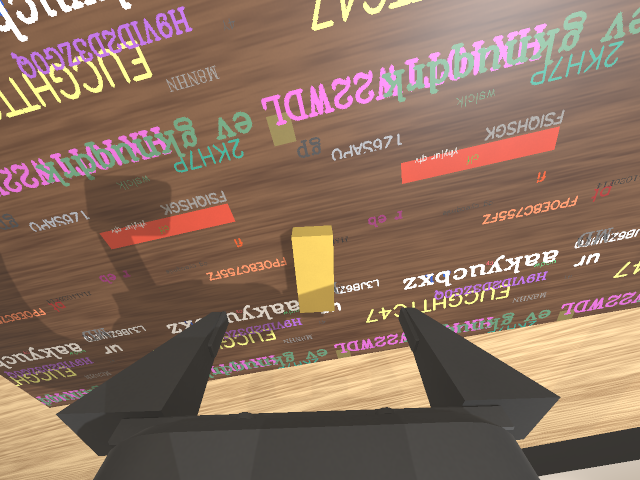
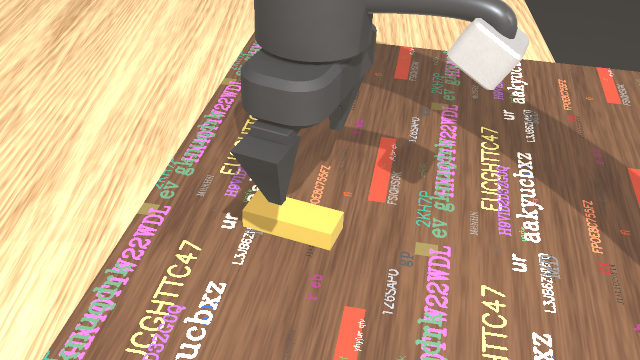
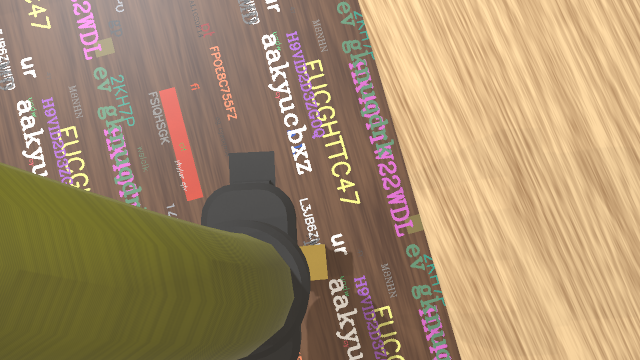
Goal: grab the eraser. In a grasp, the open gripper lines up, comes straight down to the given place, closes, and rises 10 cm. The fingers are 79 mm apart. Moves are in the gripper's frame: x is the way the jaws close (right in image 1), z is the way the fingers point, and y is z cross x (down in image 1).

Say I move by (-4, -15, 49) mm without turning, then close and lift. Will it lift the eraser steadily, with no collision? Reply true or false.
true

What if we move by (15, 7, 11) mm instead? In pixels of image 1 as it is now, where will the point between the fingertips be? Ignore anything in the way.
(343, 307)
